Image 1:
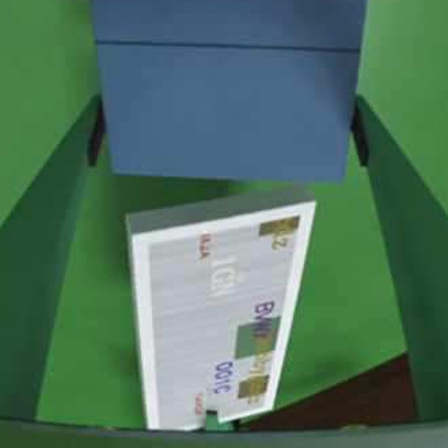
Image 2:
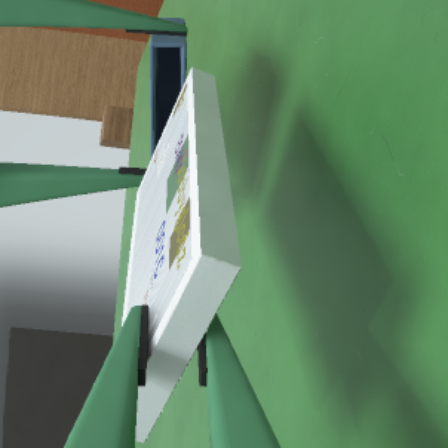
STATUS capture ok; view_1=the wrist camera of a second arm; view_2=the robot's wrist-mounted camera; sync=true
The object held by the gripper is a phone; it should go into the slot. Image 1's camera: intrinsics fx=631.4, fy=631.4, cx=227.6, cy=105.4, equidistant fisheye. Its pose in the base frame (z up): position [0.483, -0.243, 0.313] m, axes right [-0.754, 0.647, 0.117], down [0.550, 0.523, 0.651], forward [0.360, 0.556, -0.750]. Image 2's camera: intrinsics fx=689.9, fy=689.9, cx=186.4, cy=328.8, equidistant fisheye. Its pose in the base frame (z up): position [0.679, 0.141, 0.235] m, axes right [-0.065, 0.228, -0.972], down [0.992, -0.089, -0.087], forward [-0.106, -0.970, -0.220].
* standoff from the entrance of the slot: 21 mm
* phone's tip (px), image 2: [174, 135]
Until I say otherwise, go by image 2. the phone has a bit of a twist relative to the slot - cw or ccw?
cw
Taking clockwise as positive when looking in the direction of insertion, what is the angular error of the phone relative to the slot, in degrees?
22°
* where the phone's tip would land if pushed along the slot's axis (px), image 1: [222, 156]
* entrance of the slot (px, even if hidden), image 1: [228, 162]
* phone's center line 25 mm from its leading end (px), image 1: [219, 260]
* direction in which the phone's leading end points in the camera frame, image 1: [0.05, -0.83, -0.56]
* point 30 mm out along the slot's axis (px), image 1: [228, 234]
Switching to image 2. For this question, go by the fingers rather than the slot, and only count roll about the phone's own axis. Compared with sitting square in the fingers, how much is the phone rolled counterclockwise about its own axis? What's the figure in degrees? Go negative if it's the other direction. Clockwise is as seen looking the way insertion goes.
-22
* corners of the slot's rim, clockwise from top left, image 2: [155, 48], [181, 48], [179, 181], [155, 181]
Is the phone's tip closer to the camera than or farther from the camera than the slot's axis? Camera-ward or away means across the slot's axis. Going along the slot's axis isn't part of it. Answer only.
farther
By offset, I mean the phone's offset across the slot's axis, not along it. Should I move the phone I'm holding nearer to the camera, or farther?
I should move it nearer.
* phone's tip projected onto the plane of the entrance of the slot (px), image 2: [174, 120]
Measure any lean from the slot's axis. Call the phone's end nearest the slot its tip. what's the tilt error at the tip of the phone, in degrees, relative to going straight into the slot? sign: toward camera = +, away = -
+3°
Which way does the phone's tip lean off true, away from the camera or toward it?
Toward
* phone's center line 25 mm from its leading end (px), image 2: [173, 160]
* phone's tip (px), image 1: [223, 207]
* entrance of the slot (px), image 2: [168, 116]
